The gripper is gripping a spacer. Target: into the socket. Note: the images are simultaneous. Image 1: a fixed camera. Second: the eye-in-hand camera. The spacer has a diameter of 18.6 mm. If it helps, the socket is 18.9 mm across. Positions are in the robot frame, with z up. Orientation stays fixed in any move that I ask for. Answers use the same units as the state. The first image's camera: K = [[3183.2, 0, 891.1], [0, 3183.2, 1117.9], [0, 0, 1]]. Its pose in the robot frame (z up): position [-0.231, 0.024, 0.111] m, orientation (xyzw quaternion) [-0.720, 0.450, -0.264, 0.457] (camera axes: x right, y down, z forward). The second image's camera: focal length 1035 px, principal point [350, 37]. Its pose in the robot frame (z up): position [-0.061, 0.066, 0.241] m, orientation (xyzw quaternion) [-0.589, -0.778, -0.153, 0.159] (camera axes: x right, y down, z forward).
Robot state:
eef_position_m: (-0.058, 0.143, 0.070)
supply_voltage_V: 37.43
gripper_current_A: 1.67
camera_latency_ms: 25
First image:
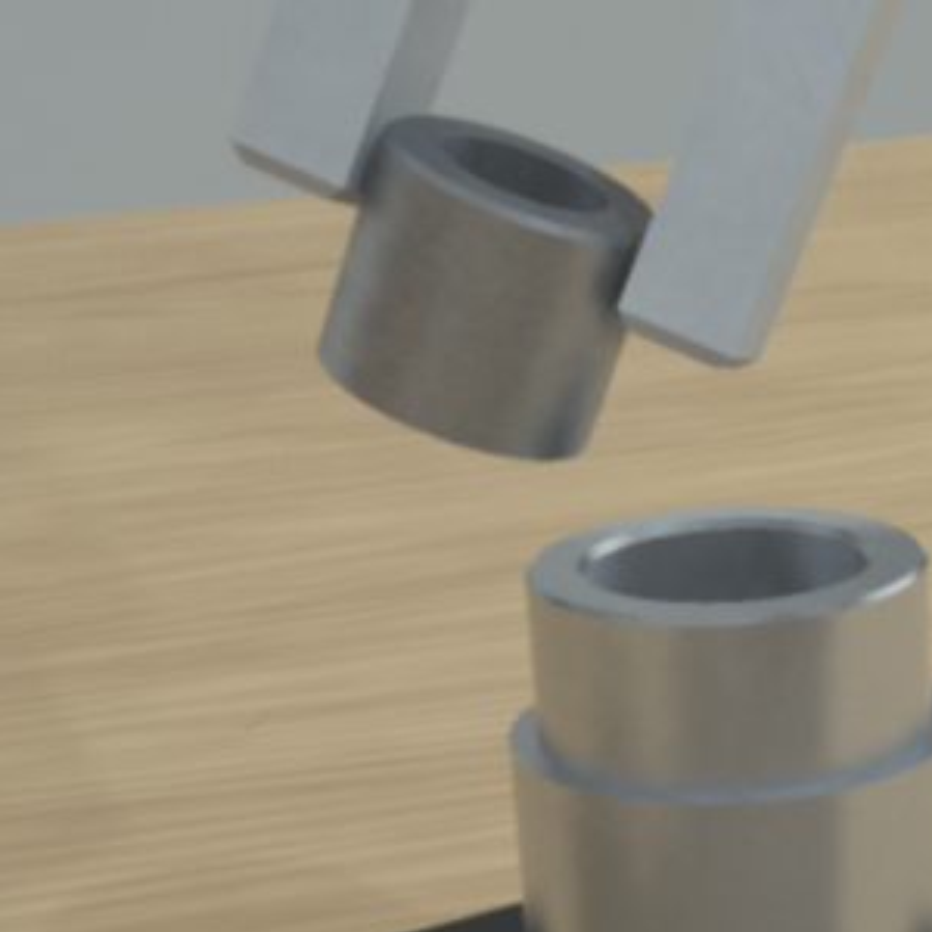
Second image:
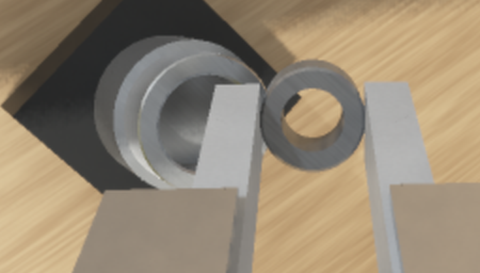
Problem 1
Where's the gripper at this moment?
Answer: (-0.058, 0.143, 0.070)

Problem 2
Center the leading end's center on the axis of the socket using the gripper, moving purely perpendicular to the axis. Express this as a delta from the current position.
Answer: (0.008, -0.015, 0.000)

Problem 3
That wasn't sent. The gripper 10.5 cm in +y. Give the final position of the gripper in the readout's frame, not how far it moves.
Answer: (-0.058, 0.248, 0.070)
